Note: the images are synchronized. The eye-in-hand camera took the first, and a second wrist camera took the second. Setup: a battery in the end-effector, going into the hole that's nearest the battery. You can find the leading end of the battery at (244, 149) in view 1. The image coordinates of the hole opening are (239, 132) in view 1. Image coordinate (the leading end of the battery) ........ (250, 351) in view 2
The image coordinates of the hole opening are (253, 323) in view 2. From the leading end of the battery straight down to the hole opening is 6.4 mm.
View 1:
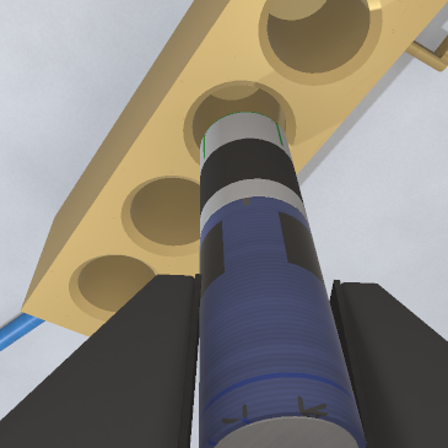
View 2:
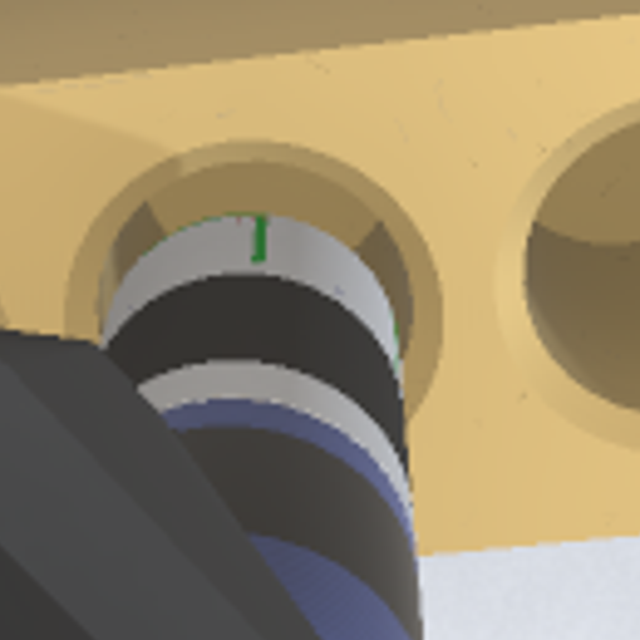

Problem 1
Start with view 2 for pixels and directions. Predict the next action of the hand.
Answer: It's lined up and straight, so guide it straight in.
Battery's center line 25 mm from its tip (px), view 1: (253, 226)
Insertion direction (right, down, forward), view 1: [-0.06, -0.53, 0.85]
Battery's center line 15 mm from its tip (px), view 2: (242, 451)
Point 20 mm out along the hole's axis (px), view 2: (243, 451)
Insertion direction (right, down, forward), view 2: [0.03, -0.39, 0.92]
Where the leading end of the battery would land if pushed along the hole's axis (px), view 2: (253, 314)
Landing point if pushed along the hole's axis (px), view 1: (242, 134)
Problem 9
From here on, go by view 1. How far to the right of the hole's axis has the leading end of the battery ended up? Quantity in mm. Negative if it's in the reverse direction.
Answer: 0.4
